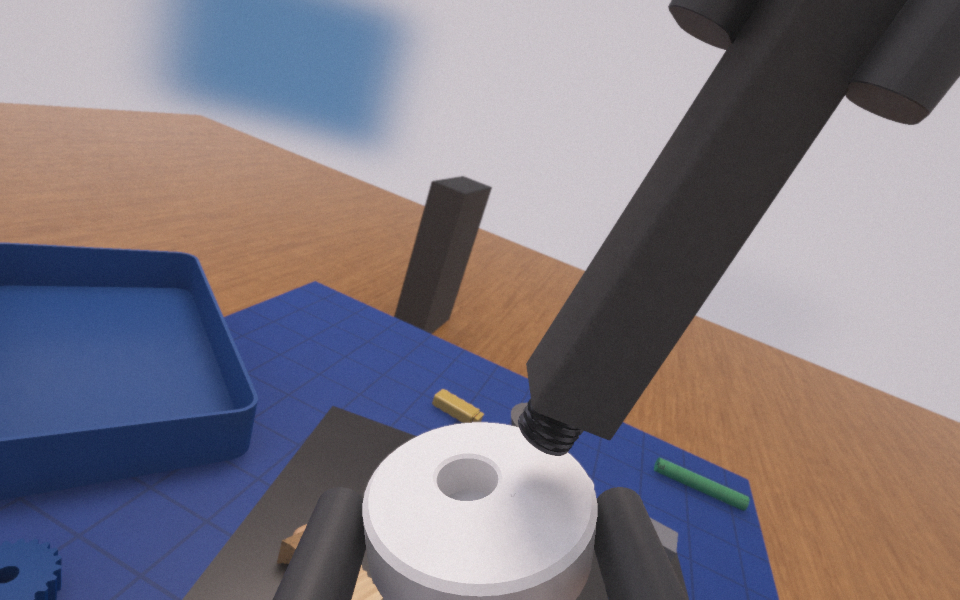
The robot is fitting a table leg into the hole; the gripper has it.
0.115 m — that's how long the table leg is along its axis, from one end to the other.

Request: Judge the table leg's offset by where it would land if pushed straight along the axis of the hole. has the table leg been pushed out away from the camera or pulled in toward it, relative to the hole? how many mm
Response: pushed out away from the camera, 2 mm
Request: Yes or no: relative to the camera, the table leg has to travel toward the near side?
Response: Yes
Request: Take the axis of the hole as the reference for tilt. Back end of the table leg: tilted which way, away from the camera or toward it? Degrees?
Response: Toward the camera, 1.7°
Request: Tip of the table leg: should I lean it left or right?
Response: Right.
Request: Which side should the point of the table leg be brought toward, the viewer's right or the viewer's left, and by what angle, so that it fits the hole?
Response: The viewer's right, 25.3°
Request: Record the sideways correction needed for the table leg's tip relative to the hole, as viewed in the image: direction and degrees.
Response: Right, 25.3°
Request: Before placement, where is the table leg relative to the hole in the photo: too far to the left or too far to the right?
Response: It's too far to the right.
